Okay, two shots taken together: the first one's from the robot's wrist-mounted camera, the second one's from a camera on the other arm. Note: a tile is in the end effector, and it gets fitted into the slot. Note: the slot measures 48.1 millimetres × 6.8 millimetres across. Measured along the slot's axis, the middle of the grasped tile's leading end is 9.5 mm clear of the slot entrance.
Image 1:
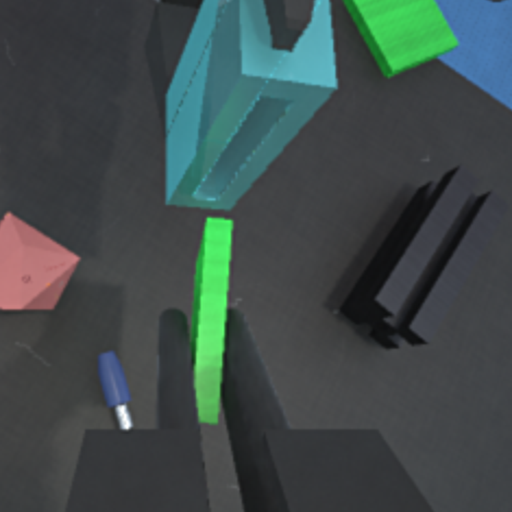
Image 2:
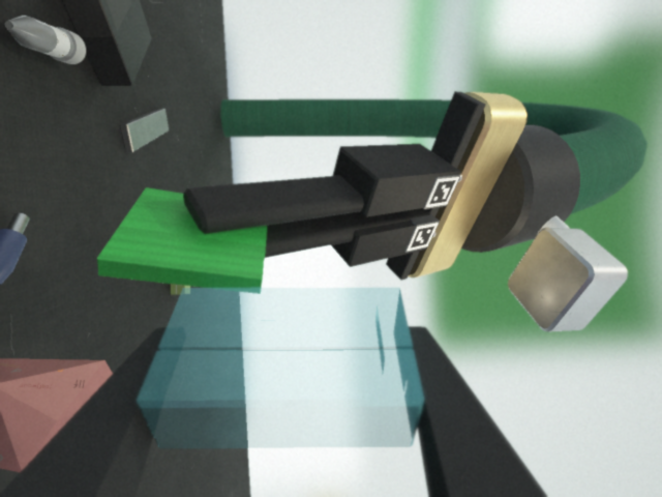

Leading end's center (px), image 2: (182, 277)
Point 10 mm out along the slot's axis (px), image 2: (295, 288)
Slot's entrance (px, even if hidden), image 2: (293, 311)
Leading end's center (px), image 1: (211, 244)
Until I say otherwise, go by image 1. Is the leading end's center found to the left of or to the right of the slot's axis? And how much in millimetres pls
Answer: 6.5 mm left
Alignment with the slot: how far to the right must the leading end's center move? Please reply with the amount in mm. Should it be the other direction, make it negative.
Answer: +6.5
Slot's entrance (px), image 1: (234, 158)
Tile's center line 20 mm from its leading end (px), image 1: (206, 312)
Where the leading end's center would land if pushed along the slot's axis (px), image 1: (211, 213)
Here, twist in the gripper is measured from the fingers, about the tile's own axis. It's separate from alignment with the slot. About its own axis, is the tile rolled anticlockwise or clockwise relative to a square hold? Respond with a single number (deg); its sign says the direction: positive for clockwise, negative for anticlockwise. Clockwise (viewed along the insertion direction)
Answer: -0.2
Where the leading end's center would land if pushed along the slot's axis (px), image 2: (173, 299)
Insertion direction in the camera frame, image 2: [0.01, 0.60, -0.80]
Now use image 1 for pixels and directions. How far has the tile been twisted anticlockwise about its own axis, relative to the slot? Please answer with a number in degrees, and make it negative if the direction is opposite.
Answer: +12.8
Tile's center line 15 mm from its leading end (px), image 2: (192, 250)
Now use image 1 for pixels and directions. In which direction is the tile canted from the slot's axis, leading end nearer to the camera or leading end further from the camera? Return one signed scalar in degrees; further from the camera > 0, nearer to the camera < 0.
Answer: -3.2
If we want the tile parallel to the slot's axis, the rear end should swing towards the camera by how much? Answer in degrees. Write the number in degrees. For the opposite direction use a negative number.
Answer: +3.2
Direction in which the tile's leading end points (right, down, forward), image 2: [0.10, 0.54, -0.84]
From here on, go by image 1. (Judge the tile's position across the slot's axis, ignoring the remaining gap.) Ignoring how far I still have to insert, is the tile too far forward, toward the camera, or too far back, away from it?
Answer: It's too far back.
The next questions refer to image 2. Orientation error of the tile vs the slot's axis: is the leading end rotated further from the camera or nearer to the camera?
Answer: Nearer
